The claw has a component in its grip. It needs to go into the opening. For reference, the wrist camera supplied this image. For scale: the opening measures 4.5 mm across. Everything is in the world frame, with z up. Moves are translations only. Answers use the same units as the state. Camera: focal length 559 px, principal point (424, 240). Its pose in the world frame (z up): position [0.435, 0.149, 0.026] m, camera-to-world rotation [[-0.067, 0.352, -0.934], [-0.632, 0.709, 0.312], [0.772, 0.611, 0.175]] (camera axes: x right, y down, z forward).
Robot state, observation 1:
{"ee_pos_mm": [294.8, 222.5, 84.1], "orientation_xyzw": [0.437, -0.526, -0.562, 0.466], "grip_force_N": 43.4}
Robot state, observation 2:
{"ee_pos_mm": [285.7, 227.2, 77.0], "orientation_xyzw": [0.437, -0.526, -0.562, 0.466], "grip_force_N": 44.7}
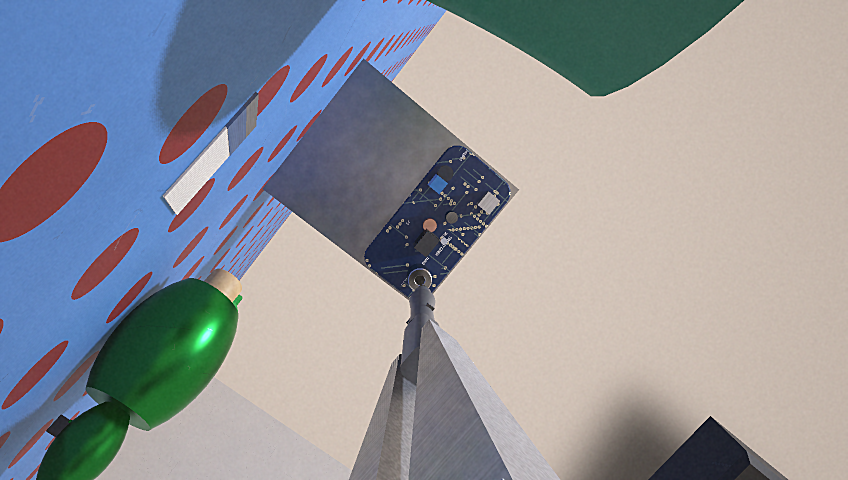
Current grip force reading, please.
44.7 N

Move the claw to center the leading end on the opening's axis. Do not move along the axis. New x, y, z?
[285.5, 226.2, 75.6]

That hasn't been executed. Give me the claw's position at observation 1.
[294.8, 222.5, 84.1]

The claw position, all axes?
[285.7, 227.2, 77.0]
